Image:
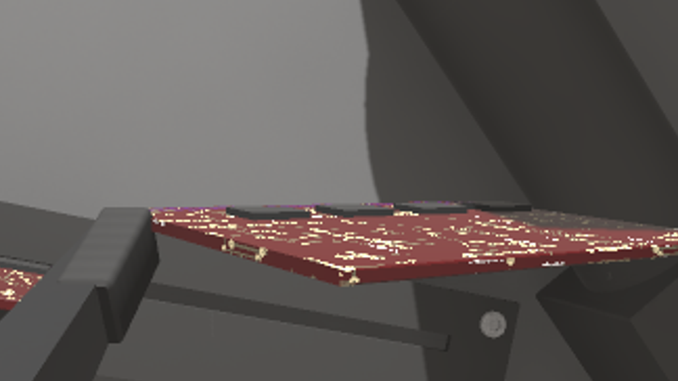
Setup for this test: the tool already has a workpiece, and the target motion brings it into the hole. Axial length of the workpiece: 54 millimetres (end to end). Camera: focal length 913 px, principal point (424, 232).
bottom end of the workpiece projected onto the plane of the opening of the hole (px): (282, 204)
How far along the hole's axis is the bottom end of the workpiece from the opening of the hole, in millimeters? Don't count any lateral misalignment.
Hard to tell from nearly end-on: about 21 to 41 mm. A look from the side would settle it.
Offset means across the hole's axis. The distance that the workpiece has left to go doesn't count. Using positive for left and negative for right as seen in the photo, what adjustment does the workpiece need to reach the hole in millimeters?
-1.9 mm
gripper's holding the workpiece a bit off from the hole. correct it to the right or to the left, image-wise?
to the right
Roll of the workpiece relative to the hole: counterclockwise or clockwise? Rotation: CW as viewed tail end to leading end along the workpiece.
counterclockwise
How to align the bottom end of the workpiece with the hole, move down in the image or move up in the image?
down
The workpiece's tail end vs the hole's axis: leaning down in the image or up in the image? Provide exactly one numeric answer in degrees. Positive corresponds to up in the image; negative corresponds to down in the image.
-5
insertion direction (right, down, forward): [-0.31, -0.05, 0.95]
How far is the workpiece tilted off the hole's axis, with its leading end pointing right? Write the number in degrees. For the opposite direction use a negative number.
-21
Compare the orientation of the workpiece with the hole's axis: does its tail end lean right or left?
right
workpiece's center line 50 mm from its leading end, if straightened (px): (417, 221)
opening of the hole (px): (293, 316)
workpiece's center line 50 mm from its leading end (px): (560, 253)
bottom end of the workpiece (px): (321, 209)
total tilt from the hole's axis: 22 degrees
